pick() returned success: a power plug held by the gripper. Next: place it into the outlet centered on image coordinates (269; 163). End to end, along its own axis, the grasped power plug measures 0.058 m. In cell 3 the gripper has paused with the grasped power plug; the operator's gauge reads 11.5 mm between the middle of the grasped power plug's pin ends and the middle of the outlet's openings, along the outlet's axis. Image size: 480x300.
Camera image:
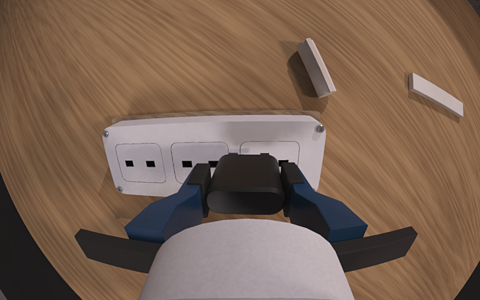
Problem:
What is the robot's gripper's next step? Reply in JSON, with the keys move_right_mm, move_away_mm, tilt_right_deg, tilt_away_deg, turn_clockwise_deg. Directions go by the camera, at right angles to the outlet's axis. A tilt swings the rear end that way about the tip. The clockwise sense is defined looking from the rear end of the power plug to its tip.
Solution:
{"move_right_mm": 14.1, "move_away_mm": 14.9, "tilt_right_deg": 3, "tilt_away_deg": 1, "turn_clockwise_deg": 0}
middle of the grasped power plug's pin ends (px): [249, 155]
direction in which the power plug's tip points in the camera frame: [0.08, -0.36, 0.93]
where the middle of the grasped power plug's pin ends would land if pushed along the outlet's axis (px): [248, 149]
